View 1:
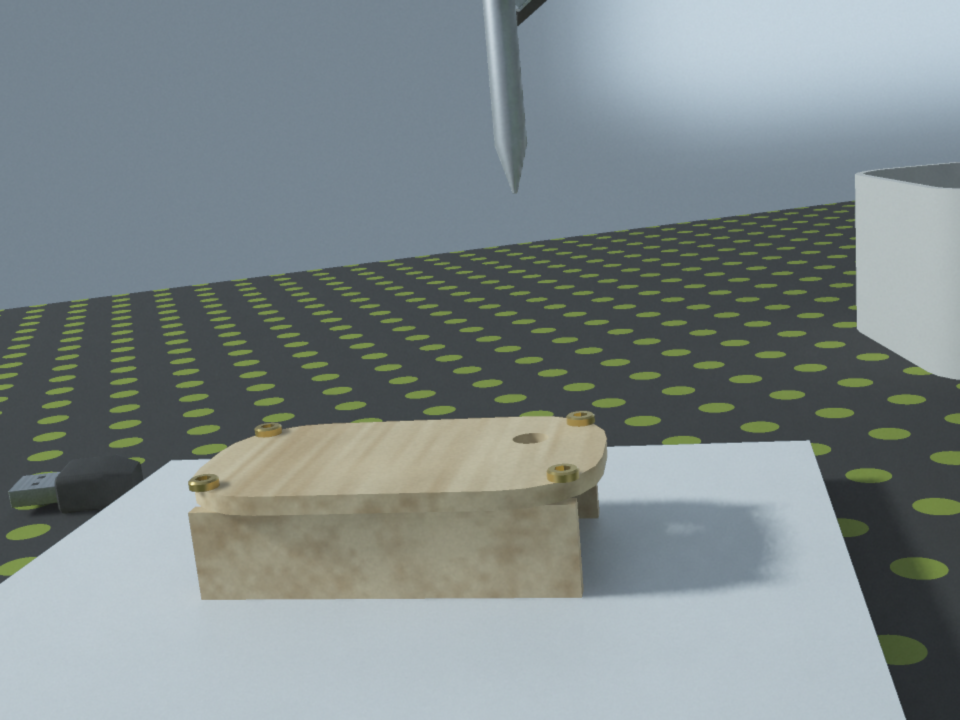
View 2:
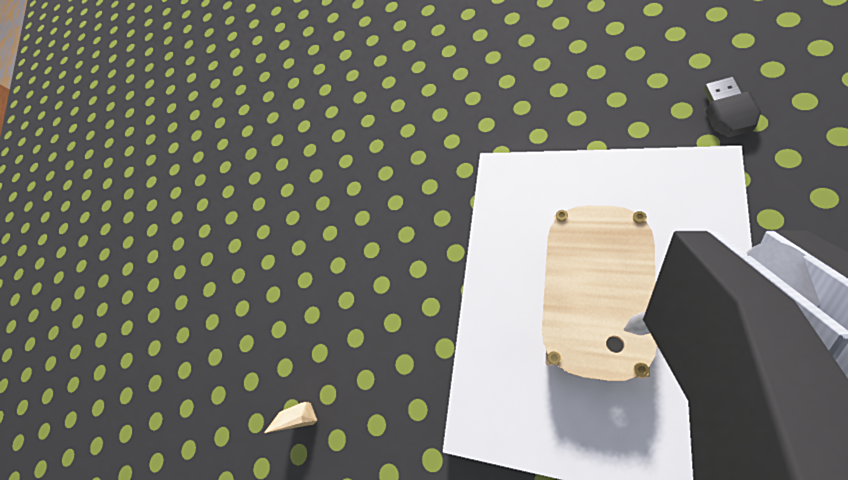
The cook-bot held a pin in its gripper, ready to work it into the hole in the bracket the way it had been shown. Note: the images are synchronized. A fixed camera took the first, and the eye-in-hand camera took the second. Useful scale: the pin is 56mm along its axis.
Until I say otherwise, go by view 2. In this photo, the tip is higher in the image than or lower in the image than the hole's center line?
Lower
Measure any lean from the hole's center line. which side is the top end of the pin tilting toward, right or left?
right
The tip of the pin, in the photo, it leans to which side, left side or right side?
left
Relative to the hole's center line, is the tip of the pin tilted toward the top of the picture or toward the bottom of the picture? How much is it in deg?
0 deg
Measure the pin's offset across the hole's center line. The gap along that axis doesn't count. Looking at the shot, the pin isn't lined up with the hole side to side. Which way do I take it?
Right
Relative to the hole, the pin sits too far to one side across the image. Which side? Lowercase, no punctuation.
left
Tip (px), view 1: (515, 193)
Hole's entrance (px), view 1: (530, 438)
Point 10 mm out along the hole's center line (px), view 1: (526, 384)
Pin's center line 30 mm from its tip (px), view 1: (500, 21)
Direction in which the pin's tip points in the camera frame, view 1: [0.08, 0.99, -0.08]
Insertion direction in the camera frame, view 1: [0.09, 0.97, 0.23]
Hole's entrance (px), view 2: (615, 344)
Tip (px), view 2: (624, 329)
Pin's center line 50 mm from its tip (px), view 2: (756, 285)
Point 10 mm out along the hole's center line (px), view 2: (618, 341)
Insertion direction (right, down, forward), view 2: [0.30, 0.34, 0.89]
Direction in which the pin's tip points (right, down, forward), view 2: [0.00, 0.36, 0.93]
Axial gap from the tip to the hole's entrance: 44 mm
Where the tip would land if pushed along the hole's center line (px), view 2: (609, 346)
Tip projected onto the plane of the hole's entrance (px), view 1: (535, 441)
